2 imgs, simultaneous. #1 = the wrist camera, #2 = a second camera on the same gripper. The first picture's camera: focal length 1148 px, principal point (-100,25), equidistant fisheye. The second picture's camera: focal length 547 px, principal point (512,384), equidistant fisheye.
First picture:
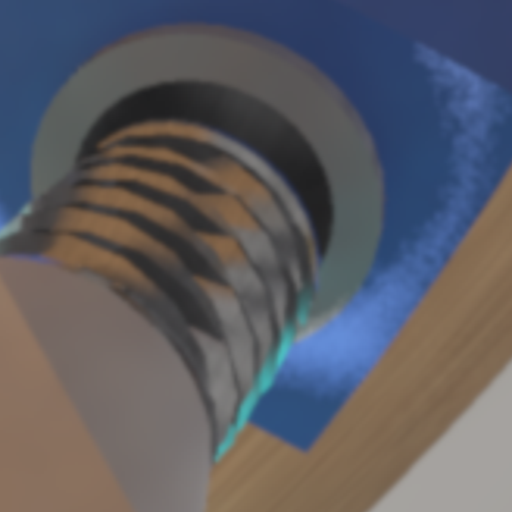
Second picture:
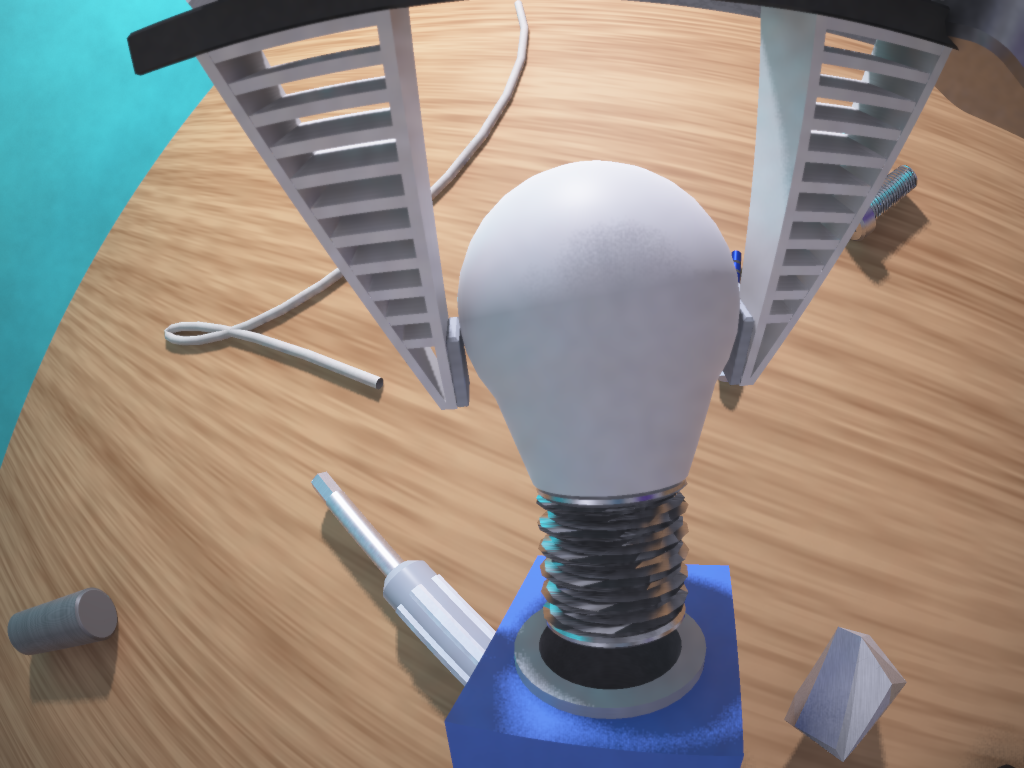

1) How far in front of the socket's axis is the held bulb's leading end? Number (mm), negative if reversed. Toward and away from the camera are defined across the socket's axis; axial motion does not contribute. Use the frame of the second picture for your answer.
1.1

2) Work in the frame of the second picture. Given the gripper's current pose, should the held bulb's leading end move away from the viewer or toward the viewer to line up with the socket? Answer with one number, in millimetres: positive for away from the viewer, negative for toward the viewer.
1.1

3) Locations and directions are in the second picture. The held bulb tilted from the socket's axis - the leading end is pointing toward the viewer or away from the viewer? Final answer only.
toward

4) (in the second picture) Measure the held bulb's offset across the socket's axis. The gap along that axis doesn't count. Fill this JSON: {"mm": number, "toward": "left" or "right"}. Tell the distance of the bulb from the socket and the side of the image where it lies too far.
{"mm": 0.7, "toward": "right"}

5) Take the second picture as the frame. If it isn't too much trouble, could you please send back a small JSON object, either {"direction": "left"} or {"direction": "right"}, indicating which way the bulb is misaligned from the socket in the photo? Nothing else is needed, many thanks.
{"direction": "right"}

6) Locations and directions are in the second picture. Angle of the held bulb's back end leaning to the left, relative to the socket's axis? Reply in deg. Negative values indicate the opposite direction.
3

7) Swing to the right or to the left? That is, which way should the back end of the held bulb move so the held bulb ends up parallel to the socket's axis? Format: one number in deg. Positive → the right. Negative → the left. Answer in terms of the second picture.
3
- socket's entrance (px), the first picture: (199,206)
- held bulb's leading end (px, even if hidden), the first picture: (193,241)
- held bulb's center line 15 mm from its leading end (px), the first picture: (120,329)
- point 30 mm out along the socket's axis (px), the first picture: (99,394)
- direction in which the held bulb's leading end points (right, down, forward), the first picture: [0.59, -0.34, 0.73]
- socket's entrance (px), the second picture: (610,642)
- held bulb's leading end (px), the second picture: (615,616)
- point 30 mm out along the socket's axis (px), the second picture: (614,497)
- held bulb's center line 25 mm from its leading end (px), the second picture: (610,482)
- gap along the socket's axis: 7.0 mm
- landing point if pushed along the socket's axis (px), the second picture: (614,645)
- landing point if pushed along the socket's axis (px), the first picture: (212,204)

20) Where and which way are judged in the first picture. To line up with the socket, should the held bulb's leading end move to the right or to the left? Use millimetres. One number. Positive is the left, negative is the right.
1.0

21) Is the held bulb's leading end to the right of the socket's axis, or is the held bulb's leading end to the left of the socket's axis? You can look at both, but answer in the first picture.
right
